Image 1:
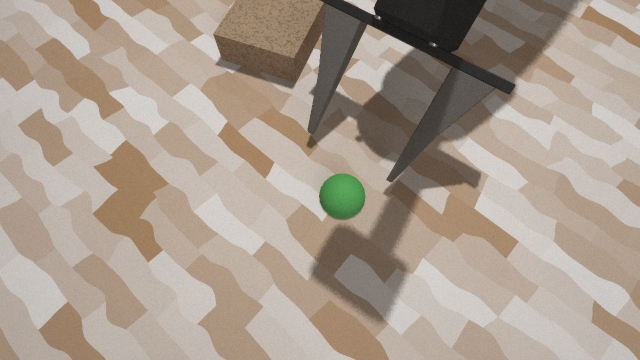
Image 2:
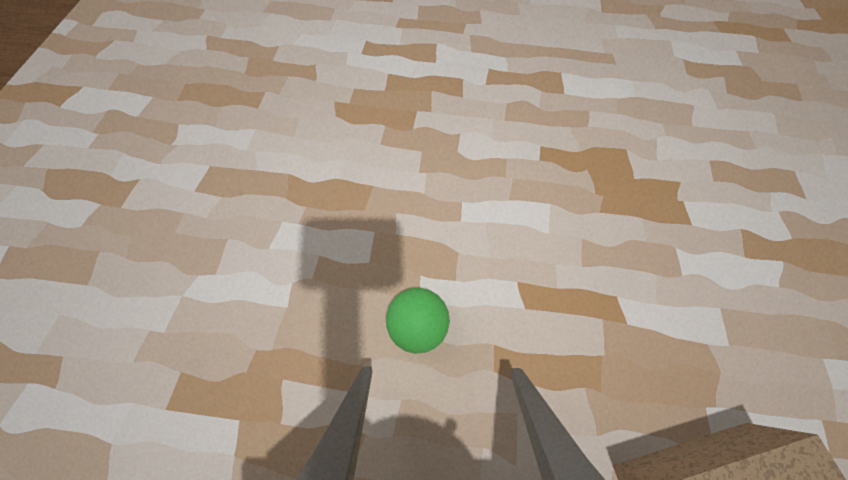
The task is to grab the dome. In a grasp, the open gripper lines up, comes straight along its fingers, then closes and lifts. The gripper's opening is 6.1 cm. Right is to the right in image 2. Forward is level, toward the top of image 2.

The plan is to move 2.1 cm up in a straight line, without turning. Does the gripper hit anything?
No.
